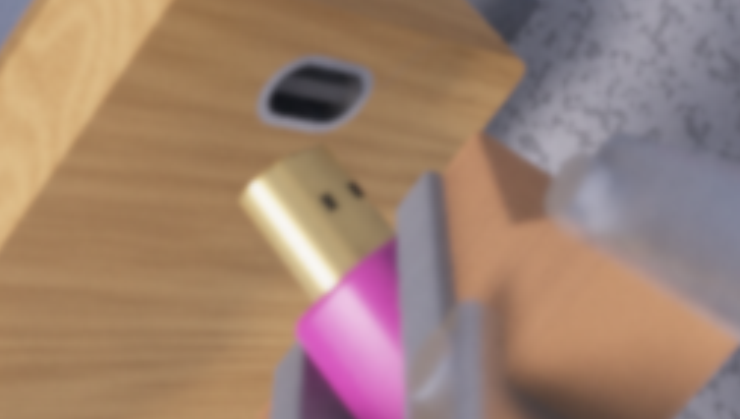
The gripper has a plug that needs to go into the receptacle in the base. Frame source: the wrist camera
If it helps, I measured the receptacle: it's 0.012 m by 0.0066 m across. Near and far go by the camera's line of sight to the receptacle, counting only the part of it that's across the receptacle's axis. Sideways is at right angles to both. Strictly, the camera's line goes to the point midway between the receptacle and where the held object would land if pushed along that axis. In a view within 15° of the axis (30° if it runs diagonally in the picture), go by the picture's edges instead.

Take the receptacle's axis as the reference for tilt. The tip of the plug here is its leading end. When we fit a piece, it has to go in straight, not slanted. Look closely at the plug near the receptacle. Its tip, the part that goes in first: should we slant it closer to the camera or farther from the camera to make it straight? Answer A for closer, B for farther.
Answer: B

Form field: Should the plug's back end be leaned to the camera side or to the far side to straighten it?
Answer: The back end should be leaned 23° to the camera side.

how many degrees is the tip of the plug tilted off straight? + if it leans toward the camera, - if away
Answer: +23°

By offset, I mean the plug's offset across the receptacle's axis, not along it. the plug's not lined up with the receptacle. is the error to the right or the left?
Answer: to the left

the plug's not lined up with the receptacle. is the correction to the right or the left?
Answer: to the right

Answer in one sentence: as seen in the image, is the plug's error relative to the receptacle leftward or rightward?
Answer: Its error is leftward.

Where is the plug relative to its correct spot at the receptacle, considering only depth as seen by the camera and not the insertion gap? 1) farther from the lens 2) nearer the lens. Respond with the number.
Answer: 2

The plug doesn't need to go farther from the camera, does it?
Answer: Yes, it does.

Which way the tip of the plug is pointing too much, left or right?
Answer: It points too much to the left.
